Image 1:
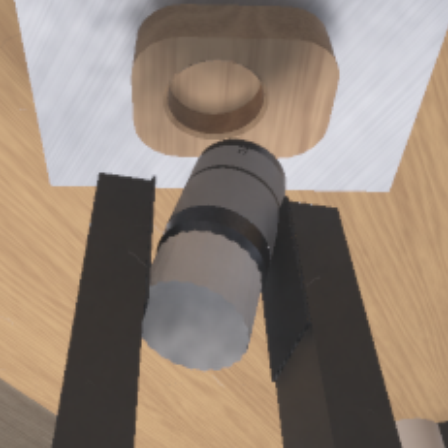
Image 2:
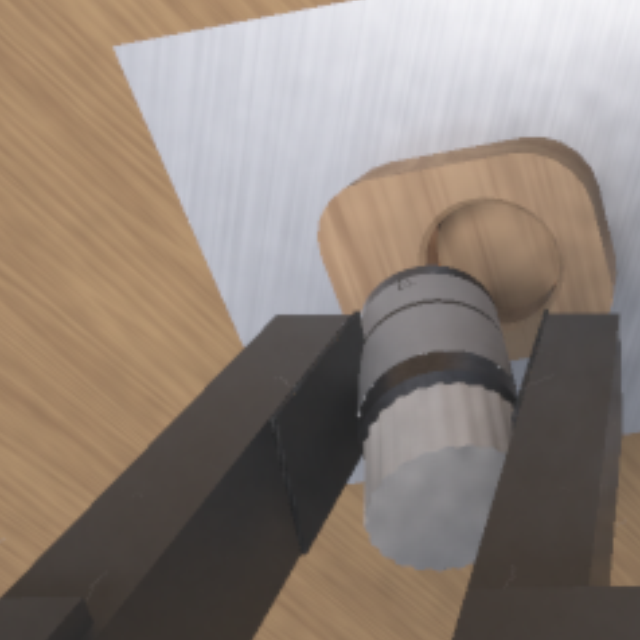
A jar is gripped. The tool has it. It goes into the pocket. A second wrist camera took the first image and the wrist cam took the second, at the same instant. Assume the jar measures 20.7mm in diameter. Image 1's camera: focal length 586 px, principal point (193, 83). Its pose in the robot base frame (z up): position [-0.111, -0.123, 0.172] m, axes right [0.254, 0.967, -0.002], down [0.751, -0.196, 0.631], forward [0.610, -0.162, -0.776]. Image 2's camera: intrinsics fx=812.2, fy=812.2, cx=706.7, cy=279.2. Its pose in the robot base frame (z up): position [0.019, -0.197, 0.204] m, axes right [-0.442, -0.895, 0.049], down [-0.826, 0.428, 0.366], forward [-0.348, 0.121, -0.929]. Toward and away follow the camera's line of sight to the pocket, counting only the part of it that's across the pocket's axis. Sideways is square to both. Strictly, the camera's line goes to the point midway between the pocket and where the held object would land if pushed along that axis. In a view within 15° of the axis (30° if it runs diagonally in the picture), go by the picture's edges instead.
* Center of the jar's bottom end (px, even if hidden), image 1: (241, 173)
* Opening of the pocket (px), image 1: (215, 102)
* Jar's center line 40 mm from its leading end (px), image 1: (196, 308)
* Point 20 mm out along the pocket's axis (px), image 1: (218, 159)
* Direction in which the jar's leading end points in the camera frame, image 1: [0.26, -0.43, 0.87]
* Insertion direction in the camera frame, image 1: [0.00, -0.63, 0.78]
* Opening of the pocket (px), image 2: (491, 267)
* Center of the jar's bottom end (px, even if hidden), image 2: (429, 315)
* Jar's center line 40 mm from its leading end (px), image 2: (451, 486)
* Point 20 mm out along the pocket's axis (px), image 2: (467, 309)
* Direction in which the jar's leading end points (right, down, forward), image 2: [-0.34, -0.49, 0.80]
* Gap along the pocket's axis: 23 mm
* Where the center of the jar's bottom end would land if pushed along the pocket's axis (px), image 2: (462, 265)
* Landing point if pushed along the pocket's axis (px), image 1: (236, 106)
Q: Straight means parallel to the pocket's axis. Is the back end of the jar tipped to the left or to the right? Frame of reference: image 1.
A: left
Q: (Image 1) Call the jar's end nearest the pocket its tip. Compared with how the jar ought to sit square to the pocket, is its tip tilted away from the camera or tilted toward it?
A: Away from the camera
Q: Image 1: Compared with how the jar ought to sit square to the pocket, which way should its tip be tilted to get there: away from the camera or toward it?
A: Toward it
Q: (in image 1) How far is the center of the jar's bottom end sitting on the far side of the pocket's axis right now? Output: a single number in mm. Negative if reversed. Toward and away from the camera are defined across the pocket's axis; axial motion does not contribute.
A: 2
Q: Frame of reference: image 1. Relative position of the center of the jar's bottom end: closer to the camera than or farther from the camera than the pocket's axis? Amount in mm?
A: Farther, 2 mm
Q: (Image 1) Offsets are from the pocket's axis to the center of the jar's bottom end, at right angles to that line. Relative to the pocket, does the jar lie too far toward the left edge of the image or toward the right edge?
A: It lies too far toward the right edge.
